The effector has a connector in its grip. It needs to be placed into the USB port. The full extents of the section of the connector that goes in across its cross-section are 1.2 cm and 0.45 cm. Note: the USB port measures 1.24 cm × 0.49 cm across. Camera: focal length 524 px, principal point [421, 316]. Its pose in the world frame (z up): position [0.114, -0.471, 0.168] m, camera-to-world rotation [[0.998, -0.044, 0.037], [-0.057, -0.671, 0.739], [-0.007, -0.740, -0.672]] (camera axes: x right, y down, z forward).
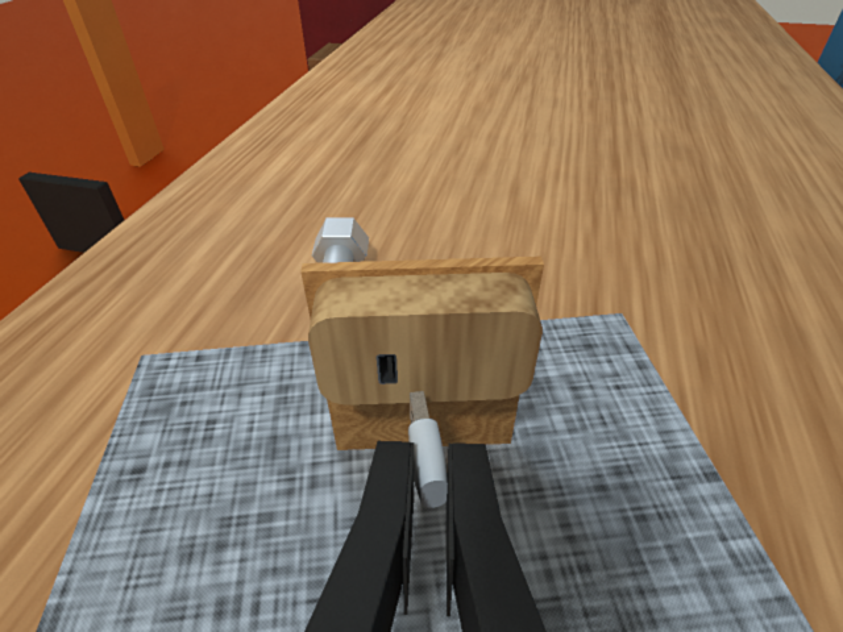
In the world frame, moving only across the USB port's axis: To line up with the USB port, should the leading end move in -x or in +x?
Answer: -x

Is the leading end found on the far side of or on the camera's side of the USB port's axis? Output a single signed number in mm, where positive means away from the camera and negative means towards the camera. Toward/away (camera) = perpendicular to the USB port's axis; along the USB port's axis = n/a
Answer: 10.9

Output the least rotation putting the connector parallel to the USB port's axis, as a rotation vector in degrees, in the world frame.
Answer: [-2, 0, -7]

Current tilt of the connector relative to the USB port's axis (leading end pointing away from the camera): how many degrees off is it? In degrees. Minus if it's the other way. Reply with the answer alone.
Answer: -1

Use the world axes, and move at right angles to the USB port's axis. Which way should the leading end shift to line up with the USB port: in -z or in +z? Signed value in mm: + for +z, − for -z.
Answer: 11.1

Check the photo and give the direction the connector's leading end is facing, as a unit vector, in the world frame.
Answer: [-0.10, 0.99, 0.03]

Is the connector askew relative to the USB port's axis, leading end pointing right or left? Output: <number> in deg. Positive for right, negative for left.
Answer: -7

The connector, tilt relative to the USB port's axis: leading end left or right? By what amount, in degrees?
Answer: left, 7°

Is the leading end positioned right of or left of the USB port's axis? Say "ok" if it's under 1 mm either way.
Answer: right
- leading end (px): [416, 403]
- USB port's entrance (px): [387, 369]
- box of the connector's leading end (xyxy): [409, 390, 423, 415]
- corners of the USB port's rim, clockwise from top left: [378, 355], [394, 355], [396, 382], [380, 382]
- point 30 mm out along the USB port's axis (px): [386, 453]
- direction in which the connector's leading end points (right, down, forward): [-0.16, -0.68, 0.71]
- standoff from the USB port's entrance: 4.8 mm
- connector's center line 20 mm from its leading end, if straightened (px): [418, 457]
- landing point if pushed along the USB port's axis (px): [416, 391]
